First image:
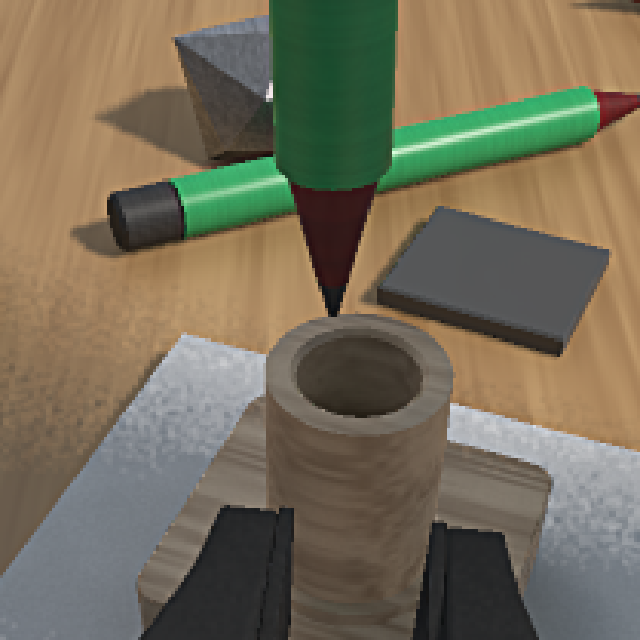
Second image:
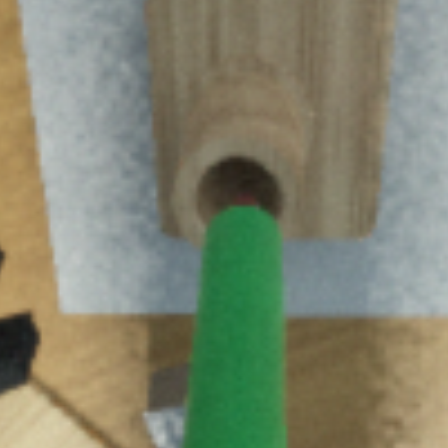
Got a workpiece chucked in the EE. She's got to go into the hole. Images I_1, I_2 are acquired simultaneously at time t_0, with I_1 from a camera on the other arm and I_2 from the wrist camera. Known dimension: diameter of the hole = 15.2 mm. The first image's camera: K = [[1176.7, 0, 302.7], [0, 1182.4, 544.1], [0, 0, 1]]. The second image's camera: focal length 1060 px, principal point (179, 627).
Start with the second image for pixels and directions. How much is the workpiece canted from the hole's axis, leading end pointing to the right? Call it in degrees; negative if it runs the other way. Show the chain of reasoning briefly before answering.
Leading end at (245, 193)
50 mm back along its center line: (238, 345)
If it were straight, that would be at (227, 357)
The difference has a component of 9.3 px to the right
At about 7.3 px/mm, that's 9.3 / 7.3 = 1.3 mm
Its rear end leans asin(1.3 / 50) = 1° that way, so its leading end points to the left
Answer: -1
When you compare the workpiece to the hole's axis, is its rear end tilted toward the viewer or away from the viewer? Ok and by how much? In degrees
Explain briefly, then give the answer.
If it were straight, the workpiece would be seen about 25° from end-on
It's seen about 22° from end-on
Its rear end leans 25 - 22 = 3° toward the viewer, so its leading end points away from the viewer
Answer: 3 degrees toward
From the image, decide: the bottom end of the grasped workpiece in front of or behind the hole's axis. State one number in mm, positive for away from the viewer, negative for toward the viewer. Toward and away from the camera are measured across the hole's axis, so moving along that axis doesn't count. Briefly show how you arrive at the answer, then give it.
The second image: leading end at (245, 193), hole at (236, 202)
The first image: leading end at (333, 314), hole at (359, 371)
Let g be the gap along the axis, d the offset away from the second image's camera, and s the offset to the right in the second image
s ≈ 1.3 mm
In the second image it looks -1.4 mm out along the axis: 0.43 g + 0.9 d - 0.01 s = -1.4
In the first image it looks 6.4 mm out along the axis: 0.77 g - 0.26 d + 0.58 s = 6.4
Solving: g = 5.9 mm, d = -4.3 mm
Answer: -4.3
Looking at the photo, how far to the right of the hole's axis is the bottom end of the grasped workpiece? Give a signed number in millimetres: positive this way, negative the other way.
1.3
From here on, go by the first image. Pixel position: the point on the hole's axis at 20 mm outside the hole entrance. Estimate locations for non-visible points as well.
(367, 224)
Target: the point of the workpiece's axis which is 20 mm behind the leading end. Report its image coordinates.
(333, 154)
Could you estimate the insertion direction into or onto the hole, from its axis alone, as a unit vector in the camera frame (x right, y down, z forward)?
[-0.01, 0.67, 0.74]
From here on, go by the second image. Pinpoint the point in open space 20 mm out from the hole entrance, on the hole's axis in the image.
(230, 257)
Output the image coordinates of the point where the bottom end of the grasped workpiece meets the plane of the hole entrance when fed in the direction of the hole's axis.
(246, 178)
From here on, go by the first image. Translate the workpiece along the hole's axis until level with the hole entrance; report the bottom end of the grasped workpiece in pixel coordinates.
(331, 353)
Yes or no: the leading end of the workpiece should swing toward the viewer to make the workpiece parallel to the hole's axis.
no
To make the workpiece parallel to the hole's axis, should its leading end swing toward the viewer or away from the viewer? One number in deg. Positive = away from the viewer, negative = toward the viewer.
2
